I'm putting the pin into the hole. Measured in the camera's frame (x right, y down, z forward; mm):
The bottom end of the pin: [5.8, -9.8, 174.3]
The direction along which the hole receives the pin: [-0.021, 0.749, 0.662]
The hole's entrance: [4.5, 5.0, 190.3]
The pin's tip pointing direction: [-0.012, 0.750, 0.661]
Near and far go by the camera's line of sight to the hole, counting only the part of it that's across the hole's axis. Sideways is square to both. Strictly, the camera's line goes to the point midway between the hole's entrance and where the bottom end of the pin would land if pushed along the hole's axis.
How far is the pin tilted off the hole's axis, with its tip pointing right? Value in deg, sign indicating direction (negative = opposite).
+1
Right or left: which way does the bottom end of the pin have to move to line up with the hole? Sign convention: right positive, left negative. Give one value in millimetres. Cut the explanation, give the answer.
-1.0
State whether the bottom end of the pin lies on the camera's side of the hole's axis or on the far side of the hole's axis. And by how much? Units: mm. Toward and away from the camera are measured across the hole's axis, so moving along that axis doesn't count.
Camera's side, 2.1 mm
